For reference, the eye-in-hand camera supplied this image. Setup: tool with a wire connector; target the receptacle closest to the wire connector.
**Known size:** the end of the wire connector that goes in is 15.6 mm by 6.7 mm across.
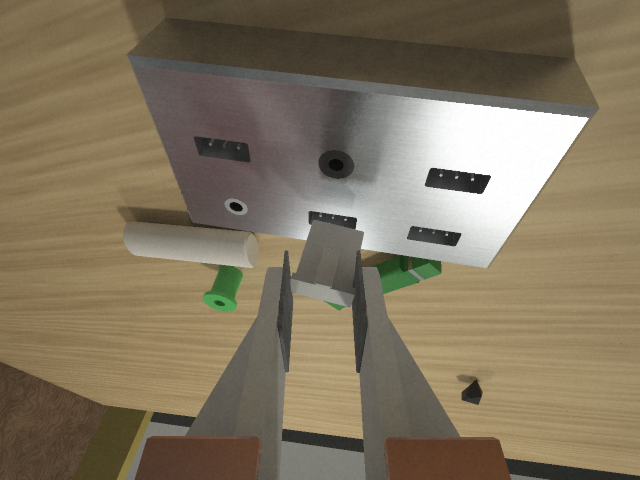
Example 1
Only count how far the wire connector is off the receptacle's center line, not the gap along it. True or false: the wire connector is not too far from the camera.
True

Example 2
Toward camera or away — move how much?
5.5 mm away from the camera.

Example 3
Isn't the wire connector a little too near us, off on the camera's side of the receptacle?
Yes

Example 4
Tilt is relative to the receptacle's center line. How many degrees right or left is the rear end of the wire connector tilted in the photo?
3° left.

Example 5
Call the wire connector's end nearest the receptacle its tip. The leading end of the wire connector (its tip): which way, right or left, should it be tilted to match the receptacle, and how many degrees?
Left, 3°

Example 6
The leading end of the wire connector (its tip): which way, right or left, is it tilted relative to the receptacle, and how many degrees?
Right, 3°

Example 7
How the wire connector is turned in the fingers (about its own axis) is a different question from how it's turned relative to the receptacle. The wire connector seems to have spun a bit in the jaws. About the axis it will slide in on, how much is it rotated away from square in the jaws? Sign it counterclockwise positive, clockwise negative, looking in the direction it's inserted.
-6°

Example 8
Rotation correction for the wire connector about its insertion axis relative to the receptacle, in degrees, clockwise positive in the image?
-5

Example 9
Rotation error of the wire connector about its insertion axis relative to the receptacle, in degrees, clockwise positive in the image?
+5

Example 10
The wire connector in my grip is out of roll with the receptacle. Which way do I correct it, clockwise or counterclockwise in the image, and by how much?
Counterclockwise, by 5°.

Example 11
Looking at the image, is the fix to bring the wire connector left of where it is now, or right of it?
The fix is to bring it left.
